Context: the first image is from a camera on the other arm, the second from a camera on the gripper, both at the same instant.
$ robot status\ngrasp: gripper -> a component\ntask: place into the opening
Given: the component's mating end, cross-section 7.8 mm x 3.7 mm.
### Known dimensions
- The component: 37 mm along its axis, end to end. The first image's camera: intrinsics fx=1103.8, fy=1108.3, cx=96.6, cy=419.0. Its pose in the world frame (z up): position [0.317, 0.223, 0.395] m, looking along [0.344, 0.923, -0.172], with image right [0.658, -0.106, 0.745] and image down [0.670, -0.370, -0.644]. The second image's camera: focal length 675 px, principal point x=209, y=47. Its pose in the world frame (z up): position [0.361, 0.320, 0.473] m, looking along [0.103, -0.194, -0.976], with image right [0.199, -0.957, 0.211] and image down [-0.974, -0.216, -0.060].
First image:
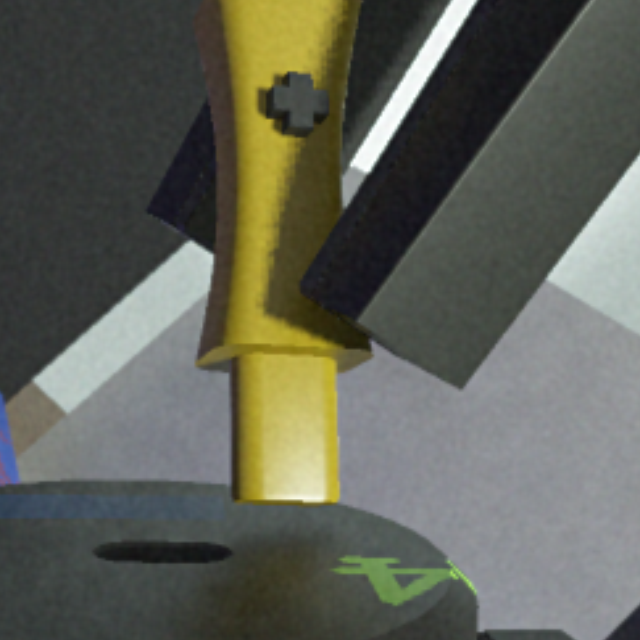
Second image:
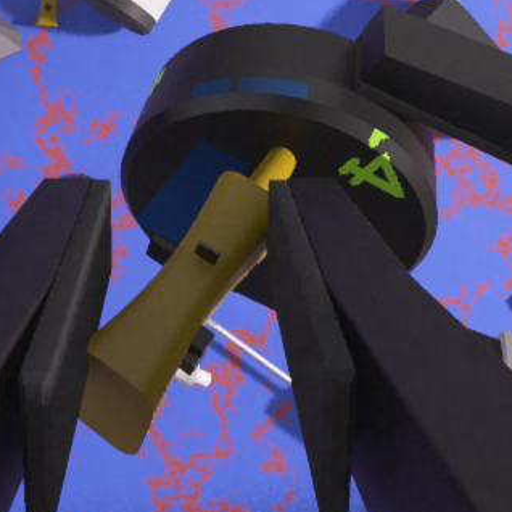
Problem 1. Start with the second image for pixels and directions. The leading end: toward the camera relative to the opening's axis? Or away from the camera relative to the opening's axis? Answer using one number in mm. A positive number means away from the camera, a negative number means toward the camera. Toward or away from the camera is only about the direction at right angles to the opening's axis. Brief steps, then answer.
The second image: leading end at x=278, y=168, opening at x=286, y=209
The first image: leading end at x=285, y=502, opening at x=162, y=551
Let g be the gap along the axis, d the offset away from the second image's camera, and s the offset to the right in the second image
s ≈ -2.1 mm
In the second image it looks -4.9 mm out along the axis: 0.79 g + 0.61 d + 0.01 s = -4.9
In the first image it looks 8.6 mm across the axis (right is positive): -0.91 d + 0.41 s = 8.6
Solving: g = 1.9 mm, d = -10.4 mm
=> -10.4

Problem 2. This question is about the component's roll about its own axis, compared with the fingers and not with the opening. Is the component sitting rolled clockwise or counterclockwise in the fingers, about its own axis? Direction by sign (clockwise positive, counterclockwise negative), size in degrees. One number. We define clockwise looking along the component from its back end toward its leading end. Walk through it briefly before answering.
Across its leading end, its midline runs from x=266, y=160 to x=290, y=175
Square in the fingers, that would run from x=265, y=163 to x=291, y=173
So it's rolled about 15° clockwise
=> 15

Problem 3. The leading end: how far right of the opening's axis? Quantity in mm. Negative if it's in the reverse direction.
-2.1

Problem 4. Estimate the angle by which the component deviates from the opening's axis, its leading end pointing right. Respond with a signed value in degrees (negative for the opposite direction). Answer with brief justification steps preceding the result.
Leading end at x=278, y=168
30 mm back along its center line: x=150, y=341
If it were straight, that would be at x=235, y=399
The difference has a component of 92.0 px left
At about 10.26 px/mm, that's 92.0 / 10.26 = 9.0 mm
Its back end leans asin(9.0 / 30) = 17° that way, so its leading end points right
=> 17

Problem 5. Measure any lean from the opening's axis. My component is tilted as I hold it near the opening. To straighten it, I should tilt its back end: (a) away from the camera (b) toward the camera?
a

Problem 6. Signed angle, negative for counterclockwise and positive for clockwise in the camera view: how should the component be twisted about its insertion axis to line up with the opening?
14°

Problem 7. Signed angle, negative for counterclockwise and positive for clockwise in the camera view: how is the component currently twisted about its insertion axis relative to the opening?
-14°
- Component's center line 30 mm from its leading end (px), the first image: x=277, y=102
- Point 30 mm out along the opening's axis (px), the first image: x=162, y=75
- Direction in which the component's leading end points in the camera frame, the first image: [-0.01, 0.98, -0.18]
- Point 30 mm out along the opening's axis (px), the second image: x=250, y=428
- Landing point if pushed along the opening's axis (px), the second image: x=280, y=157
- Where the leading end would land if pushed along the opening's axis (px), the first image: x=284, y=528
